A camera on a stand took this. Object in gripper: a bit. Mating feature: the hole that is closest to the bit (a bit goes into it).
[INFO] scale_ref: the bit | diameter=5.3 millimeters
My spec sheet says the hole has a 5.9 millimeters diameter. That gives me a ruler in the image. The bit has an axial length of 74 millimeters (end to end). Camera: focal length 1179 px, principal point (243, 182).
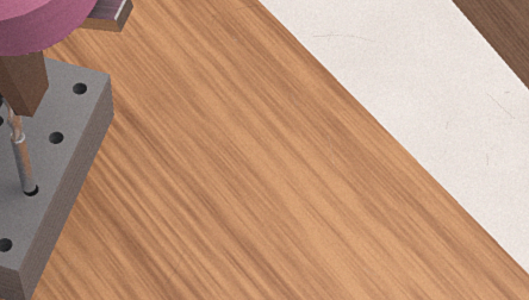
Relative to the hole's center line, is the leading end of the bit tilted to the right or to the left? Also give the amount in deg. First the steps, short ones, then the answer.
Leading end at (29, 187)
30 mm back along its center line: (18, 141)
If it were straight, that would be at (18, 141)
The difference has a component of 0.0 px to the left
At about 2.86 px/mm, that's 0.0 / 2.86 = 0.0 mm
Its upper end leans asin(0.0 / 30) = 0° that way
=> 0 degrees
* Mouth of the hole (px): (31, 189)
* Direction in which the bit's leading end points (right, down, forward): [-0.03, 0.54, 0.84]
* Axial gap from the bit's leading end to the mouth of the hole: 1.2 mm
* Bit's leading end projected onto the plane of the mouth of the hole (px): (29, 188)
